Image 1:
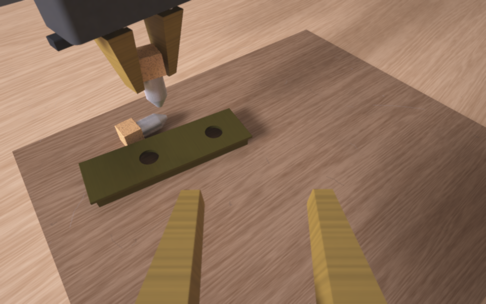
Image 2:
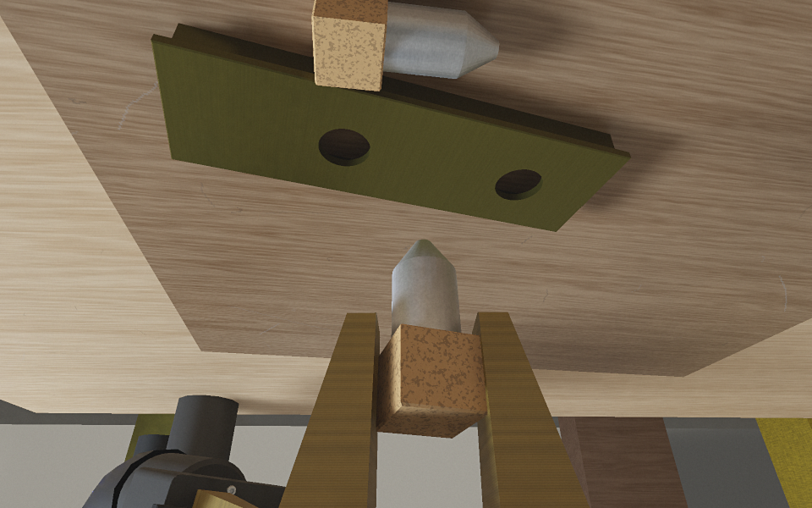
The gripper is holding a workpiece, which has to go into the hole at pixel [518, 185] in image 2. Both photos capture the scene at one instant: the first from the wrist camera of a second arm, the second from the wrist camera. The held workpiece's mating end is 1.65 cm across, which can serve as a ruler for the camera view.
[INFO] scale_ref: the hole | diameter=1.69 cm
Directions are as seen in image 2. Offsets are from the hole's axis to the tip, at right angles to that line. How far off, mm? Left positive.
30.8 mm
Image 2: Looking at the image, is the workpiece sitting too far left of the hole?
Yes
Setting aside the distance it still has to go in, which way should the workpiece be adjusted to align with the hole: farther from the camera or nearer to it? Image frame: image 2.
Farther
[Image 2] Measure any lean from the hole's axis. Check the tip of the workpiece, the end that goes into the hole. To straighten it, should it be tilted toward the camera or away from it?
Toward the camera
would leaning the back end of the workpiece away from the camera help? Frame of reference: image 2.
yes
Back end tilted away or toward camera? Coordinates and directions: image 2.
toward
